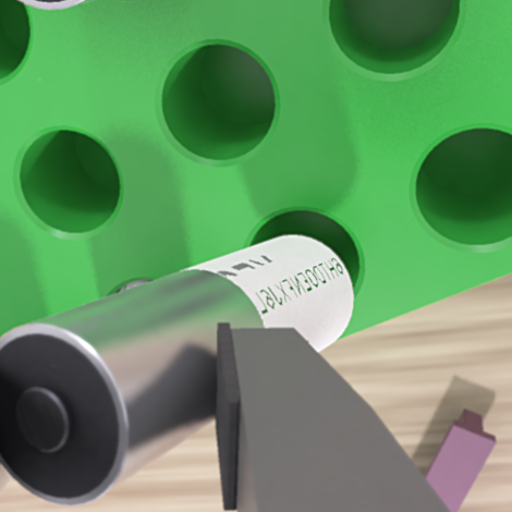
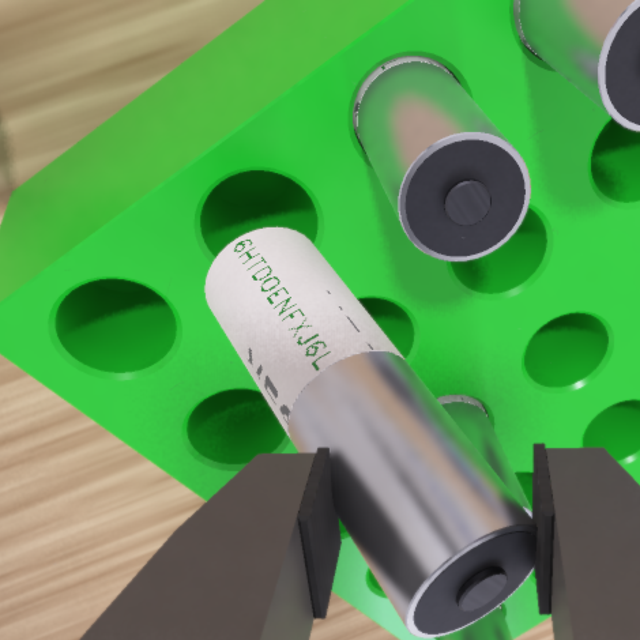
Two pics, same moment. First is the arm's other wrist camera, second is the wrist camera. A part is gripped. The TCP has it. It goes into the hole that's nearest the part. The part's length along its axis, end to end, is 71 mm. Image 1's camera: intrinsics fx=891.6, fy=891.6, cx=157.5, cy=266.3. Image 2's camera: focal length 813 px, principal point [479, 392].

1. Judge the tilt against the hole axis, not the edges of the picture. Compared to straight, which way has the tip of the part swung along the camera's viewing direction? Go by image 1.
Away from the camera

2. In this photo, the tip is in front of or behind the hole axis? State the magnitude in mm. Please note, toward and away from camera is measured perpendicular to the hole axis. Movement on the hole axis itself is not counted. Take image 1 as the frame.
In front, 1 mm

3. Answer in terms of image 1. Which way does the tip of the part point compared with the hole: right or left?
Right

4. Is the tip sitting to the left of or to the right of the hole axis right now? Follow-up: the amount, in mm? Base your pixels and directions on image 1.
Right, 1 mm

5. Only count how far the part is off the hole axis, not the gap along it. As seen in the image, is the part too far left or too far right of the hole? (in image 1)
Too far right
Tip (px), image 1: [296, 293]
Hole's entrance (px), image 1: [302, 265]
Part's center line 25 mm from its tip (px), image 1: [232, 325]
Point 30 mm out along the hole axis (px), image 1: [279, 329]
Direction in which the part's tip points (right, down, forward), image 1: [0.52, -0.17, 0.84]
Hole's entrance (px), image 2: [260, 227]
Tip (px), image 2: [263, 278]
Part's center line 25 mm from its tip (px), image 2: [325, 366]
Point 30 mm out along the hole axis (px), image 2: [276, 309]
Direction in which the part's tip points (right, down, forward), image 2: [-0.54, -0.63, 0.56]
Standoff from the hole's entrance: 17 mm
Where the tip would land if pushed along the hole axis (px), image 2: [255, 234]
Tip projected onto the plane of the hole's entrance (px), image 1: [308, 260]

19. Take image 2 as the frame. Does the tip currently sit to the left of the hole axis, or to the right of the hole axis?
Left

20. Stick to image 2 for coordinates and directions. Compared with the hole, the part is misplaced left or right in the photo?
Left
